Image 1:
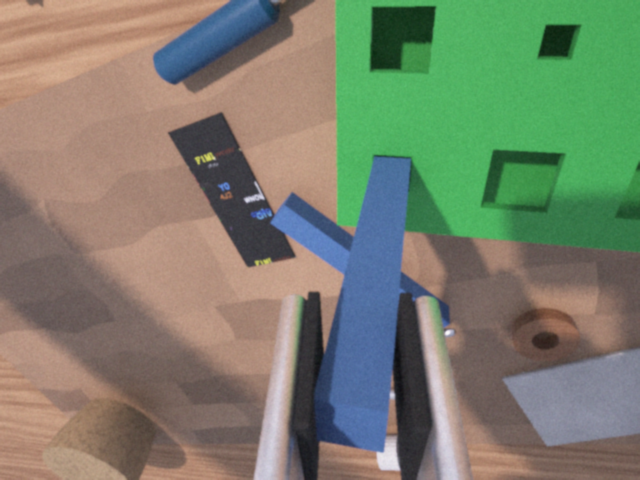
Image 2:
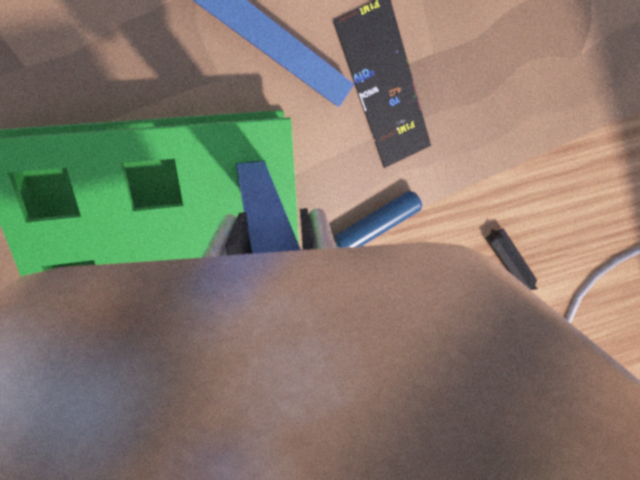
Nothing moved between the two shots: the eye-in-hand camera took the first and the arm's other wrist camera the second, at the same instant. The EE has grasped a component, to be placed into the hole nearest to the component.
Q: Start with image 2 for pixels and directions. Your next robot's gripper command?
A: It's lined up and straight, so push it straight in.
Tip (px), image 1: (391, 174)
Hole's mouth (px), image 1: (391, 173)
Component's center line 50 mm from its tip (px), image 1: (375, 268)
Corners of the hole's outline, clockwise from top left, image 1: (373, 155), (411, 157), (408, 191), (372, 188)
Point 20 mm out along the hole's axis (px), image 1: (386, 204)
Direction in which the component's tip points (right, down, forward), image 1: [0.20, -0.57, 0.79]
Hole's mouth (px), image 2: (252, 176)
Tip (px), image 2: (252, 175)
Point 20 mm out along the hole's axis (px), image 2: (256, 190)
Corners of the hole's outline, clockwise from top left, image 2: (236, 163), (265, 160), (267, 188), (239, 191)
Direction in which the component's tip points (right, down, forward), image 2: [-0.22, -0.42, 0.88]
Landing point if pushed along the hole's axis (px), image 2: (252, 175)
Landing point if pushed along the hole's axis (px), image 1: (391, 173)

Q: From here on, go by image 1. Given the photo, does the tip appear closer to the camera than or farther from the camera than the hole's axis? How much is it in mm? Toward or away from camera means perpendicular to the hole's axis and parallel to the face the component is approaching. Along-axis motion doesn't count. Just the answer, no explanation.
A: Farther, 0.1 mm
